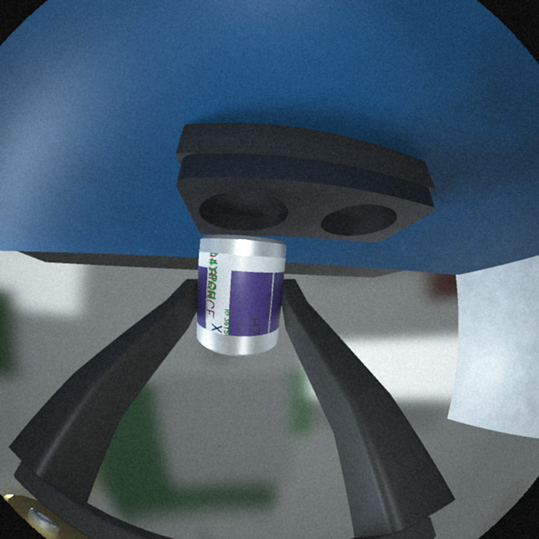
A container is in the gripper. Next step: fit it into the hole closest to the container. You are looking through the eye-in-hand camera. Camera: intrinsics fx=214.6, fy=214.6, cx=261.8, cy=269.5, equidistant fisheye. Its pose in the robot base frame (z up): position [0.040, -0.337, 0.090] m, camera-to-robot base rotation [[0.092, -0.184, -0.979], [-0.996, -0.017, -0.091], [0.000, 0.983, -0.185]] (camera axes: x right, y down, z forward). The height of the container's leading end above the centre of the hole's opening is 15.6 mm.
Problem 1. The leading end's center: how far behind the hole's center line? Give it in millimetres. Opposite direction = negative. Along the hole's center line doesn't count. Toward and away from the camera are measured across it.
-1.4
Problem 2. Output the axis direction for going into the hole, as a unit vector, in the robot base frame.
[0.00, 0.00, -1.00]
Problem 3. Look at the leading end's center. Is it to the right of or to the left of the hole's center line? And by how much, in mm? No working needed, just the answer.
Right, 0.6 mm
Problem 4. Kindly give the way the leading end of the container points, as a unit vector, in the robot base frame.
[0.26, -0.06, -0.96]
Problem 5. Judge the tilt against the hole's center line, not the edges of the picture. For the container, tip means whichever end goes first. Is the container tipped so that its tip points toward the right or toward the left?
Its tip points toward the right.
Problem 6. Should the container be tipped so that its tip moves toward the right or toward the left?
Its tip should move toward the left.
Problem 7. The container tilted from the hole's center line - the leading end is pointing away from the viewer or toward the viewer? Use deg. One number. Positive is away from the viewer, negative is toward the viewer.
-15
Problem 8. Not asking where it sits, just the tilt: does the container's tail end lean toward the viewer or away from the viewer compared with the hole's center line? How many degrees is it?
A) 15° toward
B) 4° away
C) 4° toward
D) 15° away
D
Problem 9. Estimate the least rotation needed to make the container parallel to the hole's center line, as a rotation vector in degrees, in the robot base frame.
[3, 15, 0]
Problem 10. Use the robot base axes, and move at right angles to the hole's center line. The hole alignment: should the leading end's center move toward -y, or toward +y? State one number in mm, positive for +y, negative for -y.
+0.6
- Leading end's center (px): [243, 238]
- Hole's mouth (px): [243, 214]
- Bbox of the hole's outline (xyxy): [198, 191, 288, 230]
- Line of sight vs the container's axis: 86°
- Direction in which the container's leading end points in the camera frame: [0.08, -0.99, -0.07]
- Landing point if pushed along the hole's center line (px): [244, 213]
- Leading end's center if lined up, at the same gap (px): [242, 239]
